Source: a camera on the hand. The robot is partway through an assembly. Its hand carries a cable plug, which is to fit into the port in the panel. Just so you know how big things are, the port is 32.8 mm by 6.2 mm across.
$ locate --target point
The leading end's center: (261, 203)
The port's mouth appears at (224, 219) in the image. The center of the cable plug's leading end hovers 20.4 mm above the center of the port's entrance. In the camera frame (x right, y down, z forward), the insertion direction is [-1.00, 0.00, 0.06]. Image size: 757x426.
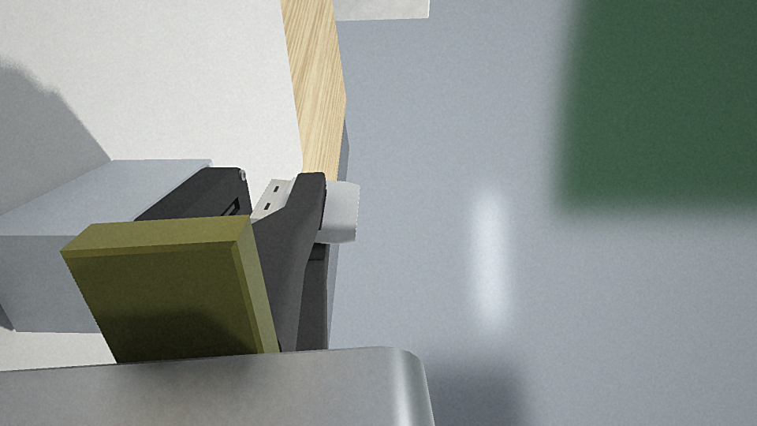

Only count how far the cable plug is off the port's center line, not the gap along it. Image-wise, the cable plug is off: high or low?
High
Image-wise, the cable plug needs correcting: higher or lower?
Lower
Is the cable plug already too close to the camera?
Yes
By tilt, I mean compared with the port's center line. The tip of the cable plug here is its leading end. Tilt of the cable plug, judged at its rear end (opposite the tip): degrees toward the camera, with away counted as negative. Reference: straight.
-6°
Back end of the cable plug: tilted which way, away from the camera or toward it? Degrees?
Away from the camera, 6°
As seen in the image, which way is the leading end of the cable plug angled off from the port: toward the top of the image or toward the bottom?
top
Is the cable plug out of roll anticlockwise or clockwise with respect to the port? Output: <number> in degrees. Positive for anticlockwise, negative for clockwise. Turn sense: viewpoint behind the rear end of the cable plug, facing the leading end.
+2
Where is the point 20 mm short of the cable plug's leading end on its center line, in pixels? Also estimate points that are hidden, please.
(314, 207)
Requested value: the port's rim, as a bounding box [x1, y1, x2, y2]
[205, 196, 240, 246]
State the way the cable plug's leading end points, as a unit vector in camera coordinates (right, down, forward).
[-1.00, -0.08, -0.05]
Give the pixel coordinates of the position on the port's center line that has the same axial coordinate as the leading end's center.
(272, 219)
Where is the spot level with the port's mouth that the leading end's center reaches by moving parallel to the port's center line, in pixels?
(208, 203)
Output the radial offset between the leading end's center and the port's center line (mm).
14.6
